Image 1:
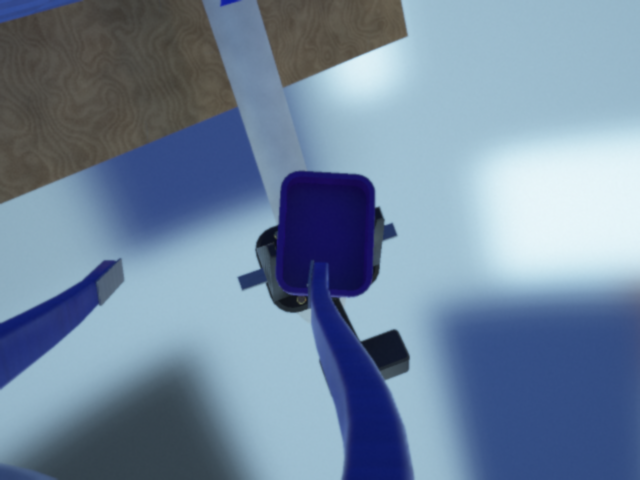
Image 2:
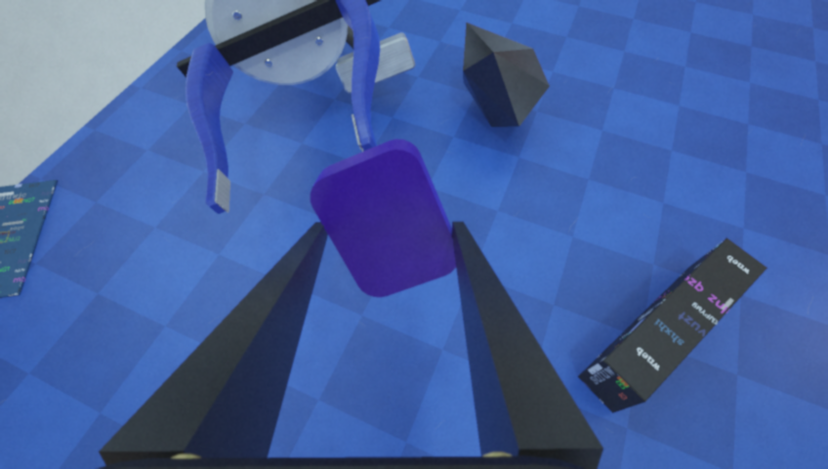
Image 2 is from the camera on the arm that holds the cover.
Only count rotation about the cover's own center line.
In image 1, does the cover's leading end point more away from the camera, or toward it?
toward

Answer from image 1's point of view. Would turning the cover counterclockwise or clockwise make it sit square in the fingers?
counterclockwise

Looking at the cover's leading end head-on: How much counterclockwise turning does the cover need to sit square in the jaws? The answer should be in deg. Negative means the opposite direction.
22.4
